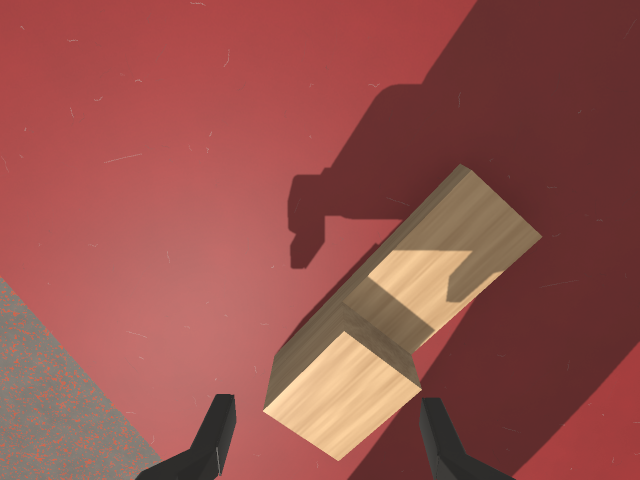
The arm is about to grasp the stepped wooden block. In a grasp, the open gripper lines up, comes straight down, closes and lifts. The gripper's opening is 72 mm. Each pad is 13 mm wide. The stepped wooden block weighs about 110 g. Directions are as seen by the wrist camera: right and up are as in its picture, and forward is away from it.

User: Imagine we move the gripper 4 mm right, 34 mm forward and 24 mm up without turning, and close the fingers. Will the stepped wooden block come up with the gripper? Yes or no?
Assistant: No
